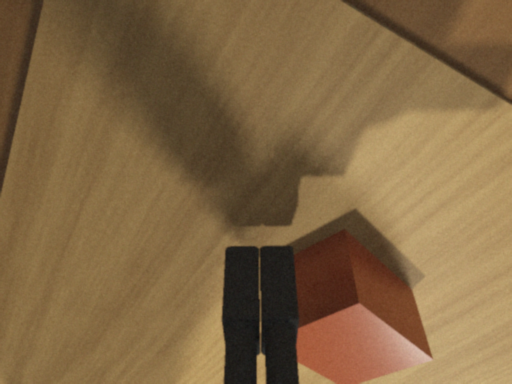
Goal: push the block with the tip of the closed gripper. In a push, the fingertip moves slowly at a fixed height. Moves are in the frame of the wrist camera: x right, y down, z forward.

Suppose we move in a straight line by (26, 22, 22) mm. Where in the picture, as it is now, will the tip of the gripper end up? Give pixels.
(331, 318)

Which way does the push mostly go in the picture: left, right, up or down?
right

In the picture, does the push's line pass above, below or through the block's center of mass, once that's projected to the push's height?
Through it

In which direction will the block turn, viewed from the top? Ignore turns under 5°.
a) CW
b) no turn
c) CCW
b
